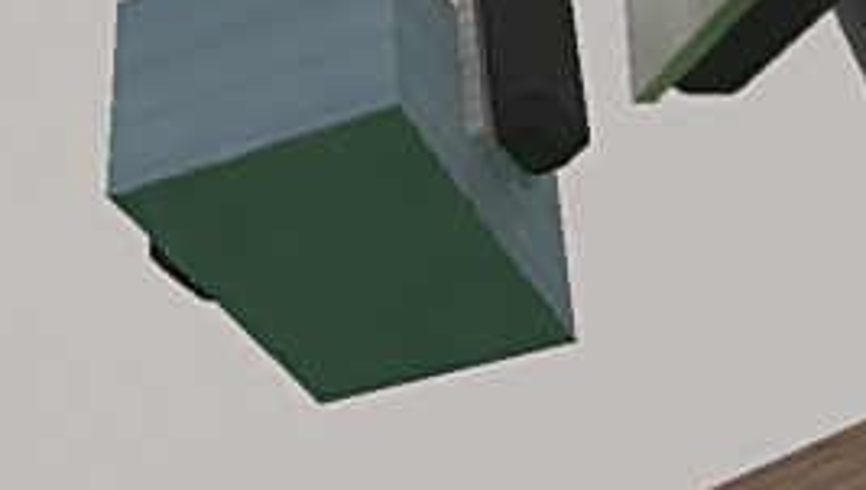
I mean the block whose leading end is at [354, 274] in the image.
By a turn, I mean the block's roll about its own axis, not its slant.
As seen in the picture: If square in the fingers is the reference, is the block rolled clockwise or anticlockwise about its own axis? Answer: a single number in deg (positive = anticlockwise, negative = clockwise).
-7.8
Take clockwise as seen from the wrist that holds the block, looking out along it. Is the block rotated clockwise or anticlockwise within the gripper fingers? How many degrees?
Anticlockwise, 7.8°
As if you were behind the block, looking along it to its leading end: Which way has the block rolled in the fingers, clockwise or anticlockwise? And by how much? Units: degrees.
Anticlockwise, 7.8°
